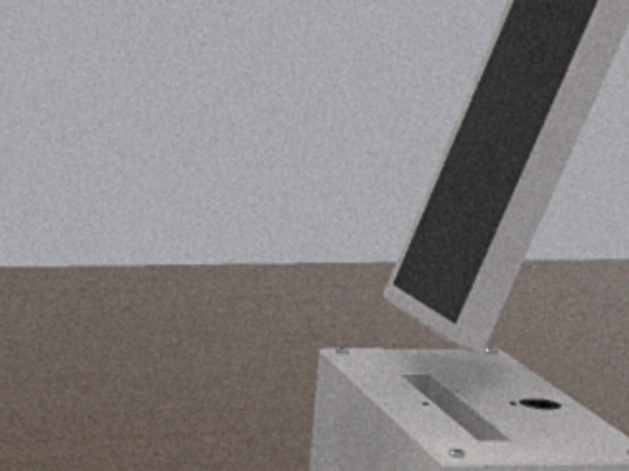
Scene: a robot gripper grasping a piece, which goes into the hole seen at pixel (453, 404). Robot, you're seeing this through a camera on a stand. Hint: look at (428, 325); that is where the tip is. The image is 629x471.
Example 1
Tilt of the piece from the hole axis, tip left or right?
left
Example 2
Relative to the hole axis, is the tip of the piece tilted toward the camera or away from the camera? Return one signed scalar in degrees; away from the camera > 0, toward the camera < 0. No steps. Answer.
-8
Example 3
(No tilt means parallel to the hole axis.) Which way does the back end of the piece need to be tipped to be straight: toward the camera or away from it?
The back end needs to be tipped toward the camera.
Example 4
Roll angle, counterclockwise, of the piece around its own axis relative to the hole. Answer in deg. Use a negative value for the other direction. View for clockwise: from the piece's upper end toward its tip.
-1
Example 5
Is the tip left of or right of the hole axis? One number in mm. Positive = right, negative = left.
-9.2
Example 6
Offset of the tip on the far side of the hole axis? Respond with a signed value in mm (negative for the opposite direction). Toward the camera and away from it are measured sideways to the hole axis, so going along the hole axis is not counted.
24.8
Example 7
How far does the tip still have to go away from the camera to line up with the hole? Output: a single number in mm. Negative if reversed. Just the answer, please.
-24.8
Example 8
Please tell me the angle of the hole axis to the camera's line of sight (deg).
75°
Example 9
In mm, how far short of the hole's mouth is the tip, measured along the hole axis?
15.5 mm
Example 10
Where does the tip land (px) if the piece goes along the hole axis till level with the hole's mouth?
(422, 378)
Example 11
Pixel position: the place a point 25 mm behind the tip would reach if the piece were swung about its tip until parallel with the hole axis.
(437, 235)
